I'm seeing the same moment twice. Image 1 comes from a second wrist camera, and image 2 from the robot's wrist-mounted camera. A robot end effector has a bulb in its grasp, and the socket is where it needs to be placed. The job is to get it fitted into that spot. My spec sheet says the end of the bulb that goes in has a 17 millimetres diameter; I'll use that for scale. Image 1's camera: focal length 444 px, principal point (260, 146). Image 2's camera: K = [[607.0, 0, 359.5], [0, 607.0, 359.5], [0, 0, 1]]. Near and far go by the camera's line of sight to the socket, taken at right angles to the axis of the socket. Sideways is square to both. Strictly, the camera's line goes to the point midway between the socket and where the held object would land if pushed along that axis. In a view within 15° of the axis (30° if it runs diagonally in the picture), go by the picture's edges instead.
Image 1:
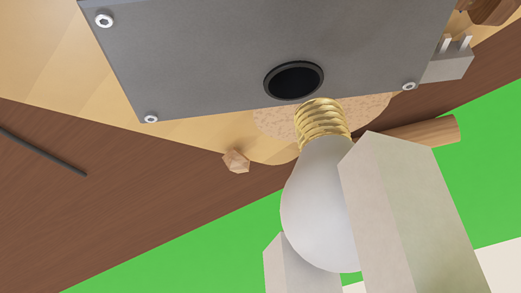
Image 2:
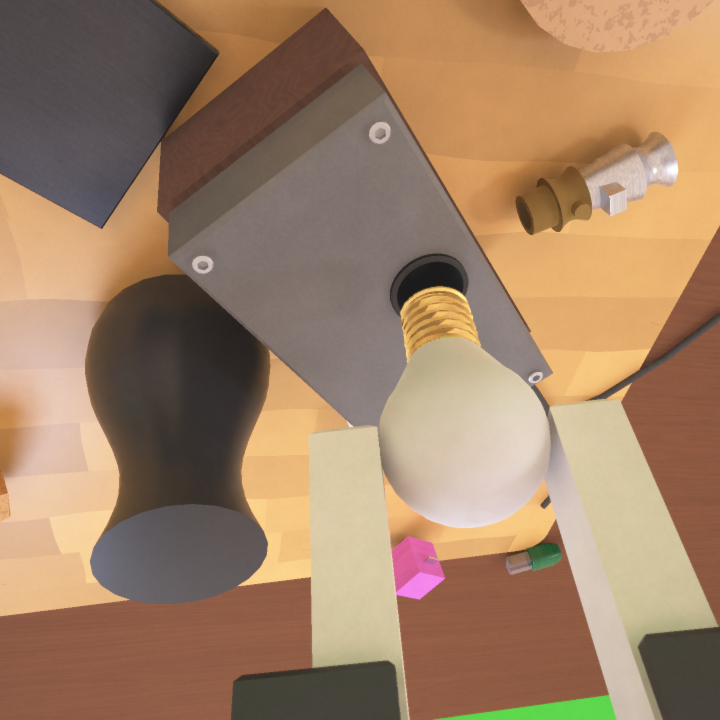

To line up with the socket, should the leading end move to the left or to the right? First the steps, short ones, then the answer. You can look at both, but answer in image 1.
Leading end at (317, 113), socket at (294, 83)
Gap along the axis ≈ 14.0 mm
Pushed straight in, it lands at (310, 80)
Its miss has a component of 16.7 px to the right
Scale that way ≈ 2.9 px/mm
Offset = 16.7 / 2.9 = 5.8 mm
Answer: left
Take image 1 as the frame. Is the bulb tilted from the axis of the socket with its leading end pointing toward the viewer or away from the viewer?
away
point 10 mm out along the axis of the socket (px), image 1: (298, 107)
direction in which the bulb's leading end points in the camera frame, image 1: [-0.09, -0.76, 0.64]
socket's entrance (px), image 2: (430, 292)
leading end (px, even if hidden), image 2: (434, 310)
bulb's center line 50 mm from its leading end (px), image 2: (474, 496)
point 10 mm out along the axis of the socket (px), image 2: (442, 313)
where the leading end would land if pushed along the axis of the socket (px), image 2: (417, 279)
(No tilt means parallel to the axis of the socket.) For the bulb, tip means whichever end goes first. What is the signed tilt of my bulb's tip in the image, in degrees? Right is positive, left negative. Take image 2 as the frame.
11°
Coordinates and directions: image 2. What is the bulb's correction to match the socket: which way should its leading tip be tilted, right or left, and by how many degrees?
Left, 11 degrees
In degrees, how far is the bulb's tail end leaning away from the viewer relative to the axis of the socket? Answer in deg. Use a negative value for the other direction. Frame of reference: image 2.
3
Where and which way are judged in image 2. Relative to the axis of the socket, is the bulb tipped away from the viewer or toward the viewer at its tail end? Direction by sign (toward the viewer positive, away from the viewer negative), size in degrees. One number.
-3
